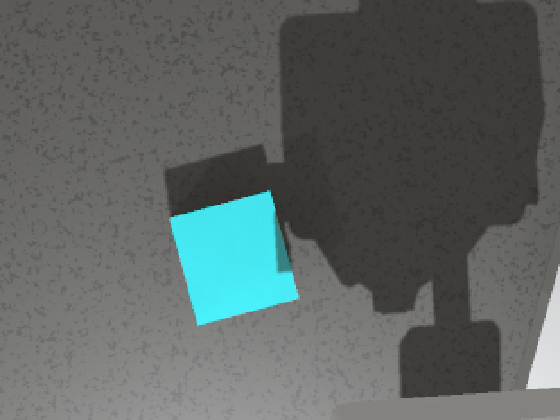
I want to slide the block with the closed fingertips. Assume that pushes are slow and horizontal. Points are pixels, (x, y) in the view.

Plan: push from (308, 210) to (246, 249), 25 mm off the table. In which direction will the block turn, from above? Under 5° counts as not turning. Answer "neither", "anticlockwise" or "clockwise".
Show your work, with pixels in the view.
In the view, it goes mostly left.
The center of mass is at (232, 257).
The push's line passes through the center of mass.
Pushing left, through the center of mass, slides it with almost no turn.
Answer: neither
